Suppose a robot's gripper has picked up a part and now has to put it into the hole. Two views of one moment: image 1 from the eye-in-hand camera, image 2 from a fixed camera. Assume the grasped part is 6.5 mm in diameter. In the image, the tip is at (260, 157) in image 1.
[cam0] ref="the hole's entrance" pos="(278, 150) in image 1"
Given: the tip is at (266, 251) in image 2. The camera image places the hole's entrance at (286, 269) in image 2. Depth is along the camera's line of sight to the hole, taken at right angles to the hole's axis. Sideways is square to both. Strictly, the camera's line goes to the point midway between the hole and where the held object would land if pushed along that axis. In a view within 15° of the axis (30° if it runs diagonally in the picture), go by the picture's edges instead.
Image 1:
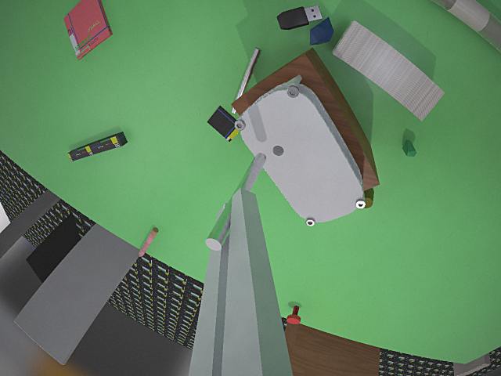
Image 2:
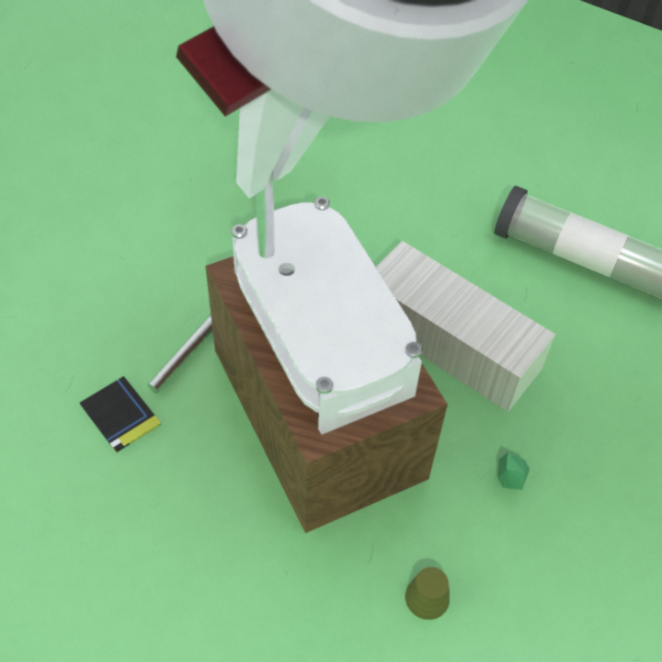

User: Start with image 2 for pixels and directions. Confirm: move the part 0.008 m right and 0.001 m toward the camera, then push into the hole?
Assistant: Yes. It's already straight, so go ahead.
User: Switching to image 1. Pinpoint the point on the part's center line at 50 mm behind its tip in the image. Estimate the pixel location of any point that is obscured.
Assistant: (229, 215)
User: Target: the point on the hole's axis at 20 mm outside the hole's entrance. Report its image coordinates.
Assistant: (270, 167)
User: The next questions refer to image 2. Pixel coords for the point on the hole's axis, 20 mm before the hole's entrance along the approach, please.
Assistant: (286, 236)
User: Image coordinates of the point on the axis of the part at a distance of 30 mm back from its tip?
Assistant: (264, 199)
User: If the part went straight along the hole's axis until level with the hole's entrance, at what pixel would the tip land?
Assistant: (267, 267)
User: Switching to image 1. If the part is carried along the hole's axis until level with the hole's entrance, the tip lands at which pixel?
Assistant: (265, 150)
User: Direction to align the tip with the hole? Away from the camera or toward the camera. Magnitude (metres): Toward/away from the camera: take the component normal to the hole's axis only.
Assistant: toward, 0.004 m
